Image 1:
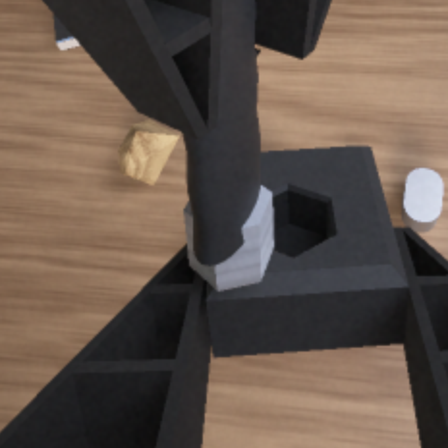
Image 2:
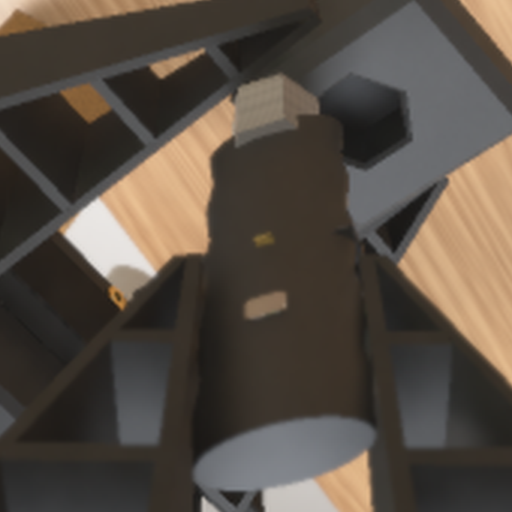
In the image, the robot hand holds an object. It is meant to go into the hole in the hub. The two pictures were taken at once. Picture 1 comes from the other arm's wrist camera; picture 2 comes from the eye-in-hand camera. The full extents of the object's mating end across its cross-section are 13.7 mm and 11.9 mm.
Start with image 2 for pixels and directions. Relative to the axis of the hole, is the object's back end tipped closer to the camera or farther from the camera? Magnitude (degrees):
Farther, 1.0 deg

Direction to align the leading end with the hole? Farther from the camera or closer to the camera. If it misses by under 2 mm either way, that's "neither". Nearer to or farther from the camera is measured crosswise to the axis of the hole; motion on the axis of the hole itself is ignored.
Farther

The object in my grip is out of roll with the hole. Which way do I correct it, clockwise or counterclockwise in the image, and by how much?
Counterclockwise, by 18.3°.

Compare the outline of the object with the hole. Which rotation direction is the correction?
Counterclockwise
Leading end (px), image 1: [232, 258]
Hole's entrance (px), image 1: [290, 218]
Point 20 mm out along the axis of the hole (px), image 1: [286, 123]
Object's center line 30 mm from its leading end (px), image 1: [221, 103]
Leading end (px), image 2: [274, 110]
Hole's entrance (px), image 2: [358, 122]
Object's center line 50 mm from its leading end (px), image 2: [281, 377]
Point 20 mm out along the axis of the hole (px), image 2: [370, 207]
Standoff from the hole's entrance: 0 mm
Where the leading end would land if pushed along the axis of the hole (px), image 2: [274, 109]
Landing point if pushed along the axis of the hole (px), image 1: [232, 260]
